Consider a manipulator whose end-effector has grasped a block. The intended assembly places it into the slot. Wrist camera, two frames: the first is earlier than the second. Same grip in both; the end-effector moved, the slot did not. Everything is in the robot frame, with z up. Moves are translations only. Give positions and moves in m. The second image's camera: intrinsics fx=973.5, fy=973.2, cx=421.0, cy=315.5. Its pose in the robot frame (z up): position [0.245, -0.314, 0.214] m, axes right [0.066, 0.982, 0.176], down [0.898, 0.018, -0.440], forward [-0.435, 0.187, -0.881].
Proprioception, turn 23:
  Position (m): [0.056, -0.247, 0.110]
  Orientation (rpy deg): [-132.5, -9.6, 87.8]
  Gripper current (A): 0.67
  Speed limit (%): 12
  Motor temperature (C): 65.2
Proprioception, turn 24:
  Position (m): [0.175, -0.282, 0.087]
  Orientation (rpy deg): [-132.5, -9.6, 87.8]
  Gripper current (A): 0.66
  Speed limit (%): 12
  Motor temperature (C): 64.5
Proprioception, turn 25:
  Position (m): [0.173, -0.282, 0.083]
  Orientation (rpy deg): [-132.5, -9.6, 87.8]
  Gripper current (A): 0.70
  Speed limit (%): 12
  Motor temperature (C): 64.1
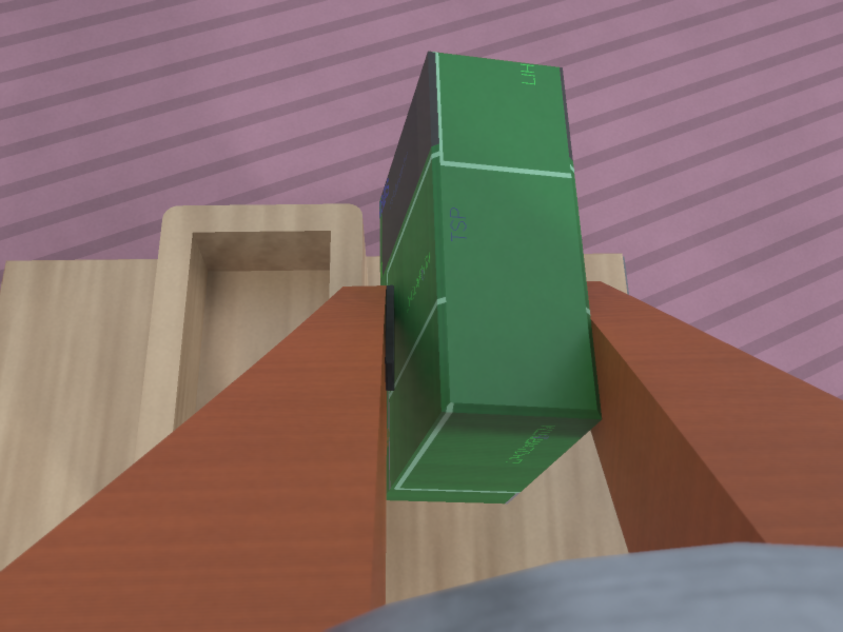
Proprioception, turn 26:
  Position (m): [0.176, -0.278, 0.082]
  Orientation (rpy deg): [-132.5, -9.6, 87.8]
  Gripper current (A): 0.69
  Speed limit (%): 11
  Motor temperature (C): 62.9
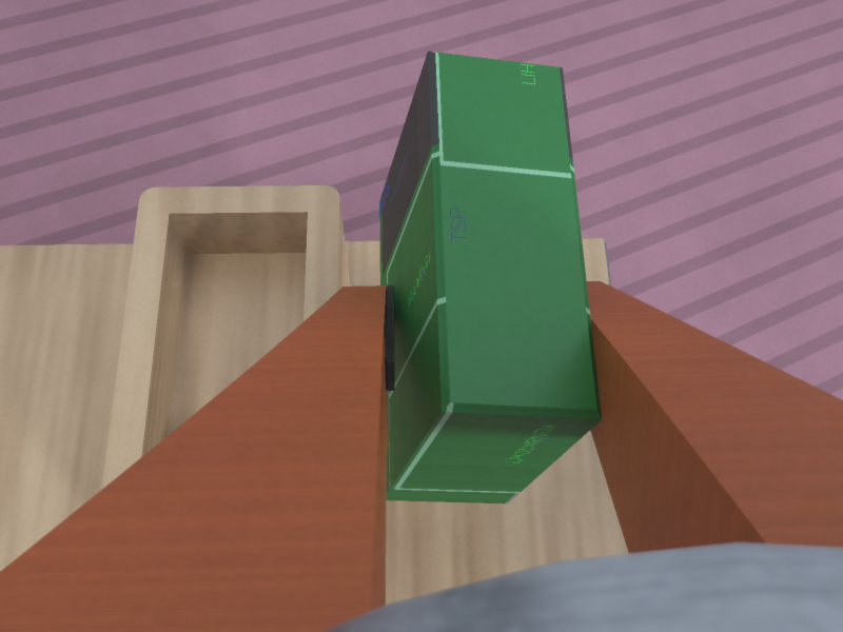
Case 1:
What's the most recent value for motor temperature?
62.9 C
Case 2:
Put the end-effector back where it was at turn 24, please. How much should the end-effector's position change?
[-0.001, -0.004, 0.005]
